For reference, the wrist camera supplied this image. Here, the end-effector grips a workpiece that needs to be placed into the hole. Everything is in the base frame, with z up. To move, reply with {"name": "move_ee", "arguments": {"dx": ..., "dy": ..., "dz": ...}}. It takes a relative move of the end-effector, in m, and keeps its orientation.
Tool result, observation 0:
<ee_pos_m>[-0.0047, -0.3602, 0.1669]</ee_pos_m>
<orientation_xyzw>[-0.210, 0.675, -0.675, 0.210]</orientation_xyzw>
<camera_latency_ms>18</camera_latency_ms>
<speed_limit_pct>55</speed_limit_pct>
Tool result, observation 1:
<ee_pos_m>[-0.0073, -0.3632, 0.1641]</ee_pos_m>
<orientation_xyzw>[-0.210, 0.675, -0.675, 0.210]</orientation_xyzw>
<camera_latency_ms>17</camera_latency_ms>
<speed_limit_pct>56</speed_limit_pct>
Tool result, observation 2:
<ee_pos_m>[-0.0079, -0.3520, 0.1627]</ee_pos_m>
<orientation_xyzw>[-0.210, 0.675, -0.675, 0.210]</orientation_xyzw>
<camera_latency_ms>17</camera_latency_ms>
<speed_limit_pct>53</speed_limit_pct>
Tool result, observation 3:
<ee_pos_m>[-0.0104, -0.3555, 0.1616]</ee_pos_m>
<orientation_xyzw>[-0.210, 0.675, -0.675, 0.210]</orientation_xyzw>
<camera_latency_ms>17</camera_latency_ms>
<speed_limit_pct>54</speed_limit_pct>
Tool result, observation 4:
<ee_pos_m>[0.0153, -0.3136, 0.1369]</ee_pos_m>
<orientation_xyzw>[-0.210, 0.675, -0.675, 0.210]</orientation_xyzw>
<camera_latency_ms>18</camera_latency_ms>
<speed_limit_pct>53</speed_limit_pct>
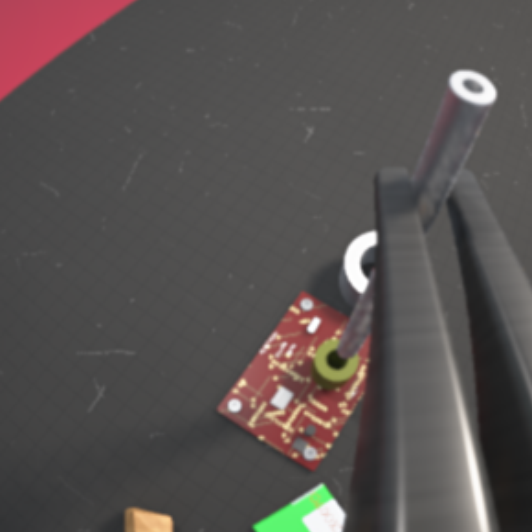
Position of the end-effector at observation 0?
[-0.0047, -0.3602, 0.1669]
